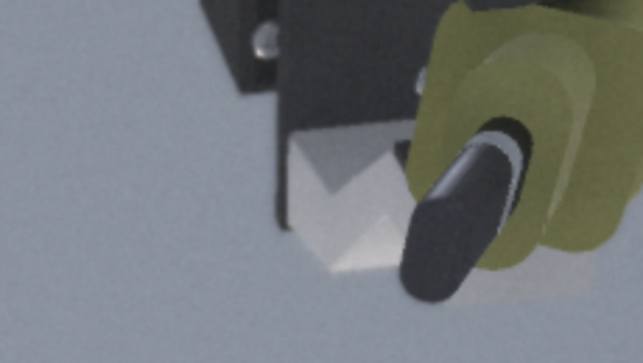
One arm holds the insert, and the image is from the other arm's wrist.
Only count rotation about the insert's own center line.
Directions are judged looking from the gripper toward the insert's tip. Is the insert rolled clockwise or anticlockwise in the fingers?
Anticlockwise
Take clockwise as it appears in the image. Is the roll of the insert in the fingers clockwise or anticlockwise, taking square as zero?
Clockwise
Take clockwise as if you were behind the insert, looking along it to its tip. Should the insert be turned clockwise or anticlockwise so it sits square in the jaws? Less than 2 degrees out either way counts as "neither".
Clockwise
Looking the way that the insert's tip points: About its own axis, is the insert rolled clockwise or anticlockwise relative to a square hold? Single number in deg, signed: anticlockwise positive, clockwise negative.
+8
